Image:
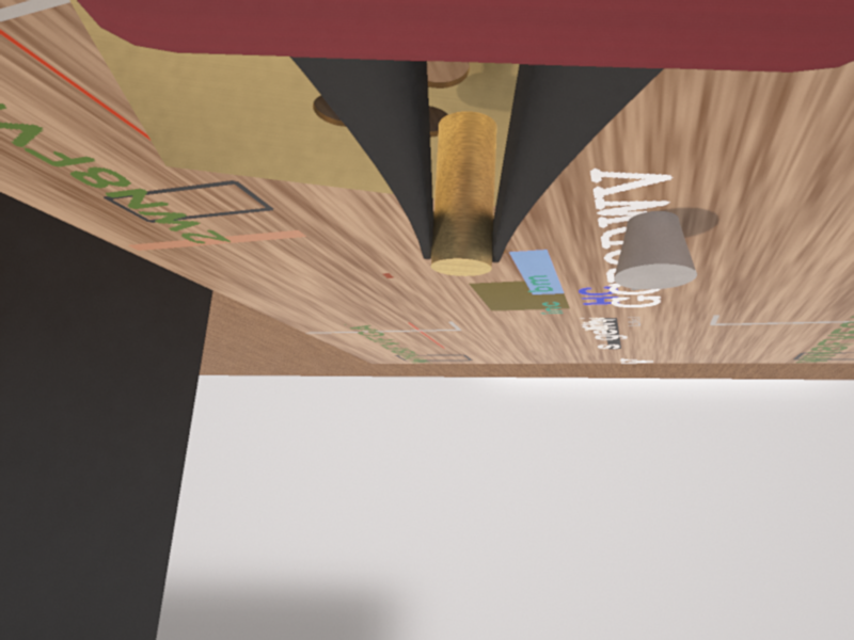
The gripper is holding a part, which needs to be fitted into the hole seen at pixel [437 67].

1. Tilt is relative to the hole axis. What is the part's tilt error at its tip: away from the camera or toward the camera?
The tip is off by 4° toward the camera.

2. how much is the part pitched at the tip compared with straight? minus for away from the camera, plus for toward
+4°

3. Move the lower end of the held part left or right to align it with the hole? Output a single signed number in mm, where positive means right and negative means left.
-9.2

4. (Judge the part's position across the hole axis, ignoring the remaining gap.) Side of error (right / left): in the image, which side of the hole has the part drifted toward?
Right

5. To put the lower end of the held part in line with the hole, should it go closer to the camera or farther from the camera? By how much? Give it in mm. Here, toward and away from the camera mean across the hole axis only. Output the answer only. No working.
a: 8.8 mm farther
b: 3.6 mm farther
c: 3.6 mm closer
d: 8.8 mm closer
d

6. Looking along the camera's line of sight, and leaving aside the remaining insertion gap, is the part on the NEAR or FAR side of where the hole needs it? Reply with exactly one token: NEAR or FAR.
FAR

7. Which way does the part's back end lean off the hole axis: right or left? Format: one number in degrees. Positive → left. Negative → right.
0

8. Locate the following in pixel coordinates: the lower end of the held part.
(467, 127)

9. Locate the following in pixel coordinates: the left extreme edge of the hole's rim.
(405, 66)

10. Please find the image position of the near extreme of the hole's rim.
(437, 45)

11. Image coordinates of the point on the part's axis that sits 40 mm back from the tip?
(461, 265)

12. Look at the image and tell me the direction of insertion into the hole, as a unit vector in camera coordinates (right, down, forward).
[0.06, -0.97, 0.25]

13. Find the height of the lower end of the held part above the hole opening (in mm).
11.7 mm

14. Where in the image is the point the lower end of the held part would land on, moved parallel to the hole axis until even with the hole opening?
(469, 90)

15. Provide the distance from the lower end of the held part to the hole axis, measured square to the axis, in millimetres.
12.8 mm
